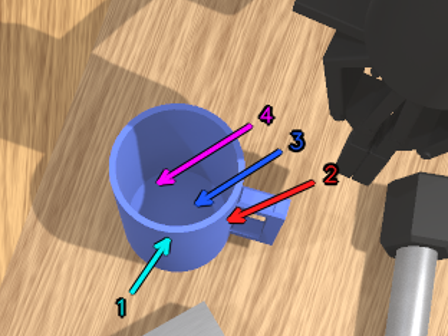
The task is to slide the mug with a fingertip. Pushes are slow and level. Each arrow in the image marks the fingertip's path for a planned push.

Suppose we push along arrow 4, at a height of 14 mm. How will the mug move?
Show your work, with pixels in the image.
The push goes from (249, 126) to (159, 182).
In the image, it goes mostly left.
The center of mass is at (187, 202). Projected to the push's height, it's at (186, 214).
The push's line passes above the center of mass.
Pushing left, above the center of mass, turns it counterclockwise.
Answer: It slides, and turns counterclockwise by about 35° (seen from above).
